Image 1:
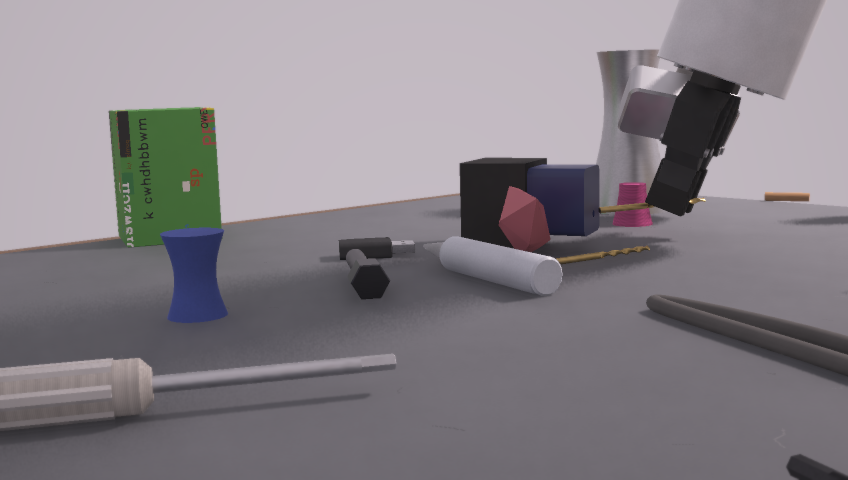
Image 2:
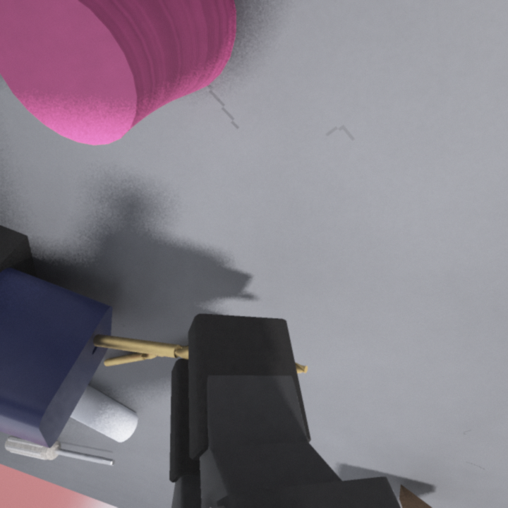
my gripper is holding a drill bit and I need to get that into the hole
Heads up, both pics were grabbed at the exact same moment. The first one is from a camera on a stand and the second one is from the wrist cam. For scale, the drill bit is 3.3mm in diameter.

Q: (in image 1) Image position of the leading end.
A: (599, 210)

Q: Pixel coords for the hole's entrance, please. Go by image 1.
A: (593, 213)

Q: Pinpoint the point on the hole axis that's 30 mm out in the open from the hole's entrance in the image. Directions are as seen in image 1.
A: (651, 215)

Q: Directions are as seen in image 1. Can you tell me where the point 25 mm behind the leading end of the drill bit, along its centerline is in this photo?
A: (644, 205)

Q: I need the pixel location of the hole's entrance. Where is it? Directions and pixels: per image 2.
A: (95, 348)

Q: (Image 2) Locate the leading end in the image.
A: (96, 340)

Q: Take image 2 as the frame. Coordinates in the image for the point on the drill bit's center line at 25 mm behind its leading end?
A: (173, 350)

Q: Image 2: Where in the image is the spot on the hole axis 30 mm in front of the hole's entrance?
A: (190, 383)

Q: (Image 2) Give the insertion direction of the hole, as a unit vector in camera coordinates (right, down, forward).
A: [-0.92, -0.38, -0.09]

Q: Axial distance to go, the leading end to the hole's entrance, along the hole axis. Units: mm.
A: 1 mm

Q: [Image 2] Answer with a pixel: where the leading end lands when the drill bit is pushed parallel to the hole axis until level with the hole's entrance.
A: (93, 338)

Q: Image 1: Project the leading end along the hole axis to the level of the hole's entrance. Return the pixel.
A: (597, 210)

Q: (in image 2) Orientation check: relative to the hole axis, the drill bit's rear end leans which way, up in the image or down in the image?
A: Up

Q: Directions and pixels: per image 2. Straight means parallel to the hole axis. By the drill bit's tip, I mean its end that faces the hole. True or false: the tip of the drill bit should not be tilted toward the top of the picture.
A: False

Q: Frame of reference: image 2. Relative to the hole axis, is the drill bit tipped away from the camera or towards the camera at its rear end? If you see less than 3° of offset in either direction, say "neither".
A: Towards

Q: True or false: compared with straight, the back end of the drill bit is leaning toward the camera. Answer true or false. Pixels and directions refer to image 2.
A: true

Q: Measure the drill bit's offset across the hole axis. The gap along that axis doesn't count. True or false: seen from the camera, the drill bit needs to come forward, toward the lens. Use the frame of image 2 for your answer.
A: False
